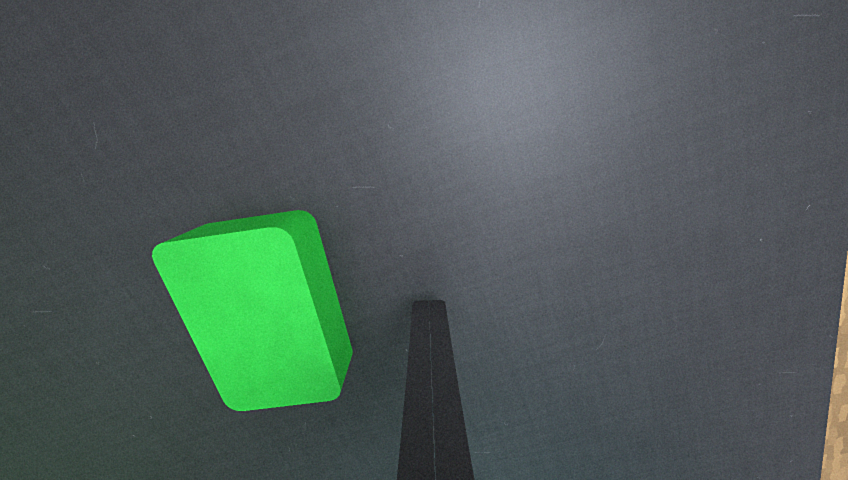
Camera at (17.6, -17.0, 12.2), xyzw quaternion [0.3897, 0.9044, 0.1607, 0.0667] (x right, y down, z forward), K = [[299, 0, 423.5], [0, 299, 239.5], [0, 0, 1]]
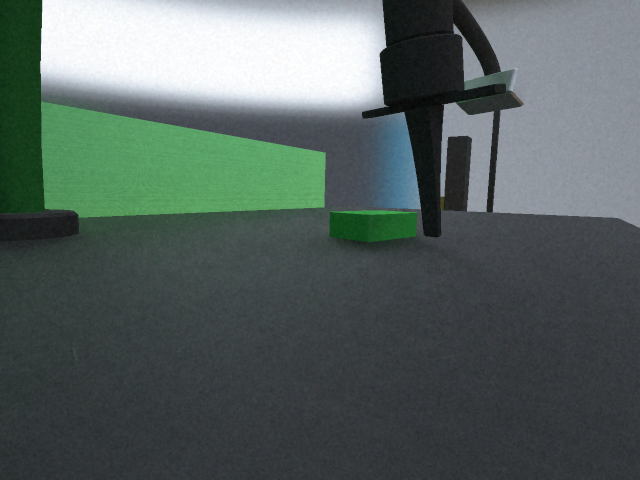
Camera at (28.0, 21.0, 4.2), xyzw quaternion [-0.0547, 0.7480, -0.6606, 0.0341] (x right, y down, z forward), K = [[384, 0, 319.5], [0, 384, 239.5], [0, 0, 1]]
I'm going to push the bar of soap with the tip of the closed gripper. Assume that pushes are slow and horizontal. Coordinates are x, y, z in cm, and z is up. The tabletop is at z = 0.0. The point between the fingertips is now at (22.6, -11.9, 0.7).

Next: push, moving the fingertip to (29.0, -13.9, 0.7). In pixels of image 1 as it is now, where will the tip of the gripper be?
(308, 362)

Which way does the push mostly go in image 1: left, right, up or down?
left

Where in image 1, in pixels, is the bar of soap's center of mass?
(269, 313)

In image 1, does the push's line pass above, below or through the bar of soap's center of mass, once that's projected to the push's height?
Below it

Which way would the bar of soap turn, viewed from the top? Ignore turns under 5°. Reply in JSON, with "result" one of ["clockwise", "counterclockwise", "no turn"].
{"result": "clockwise"}
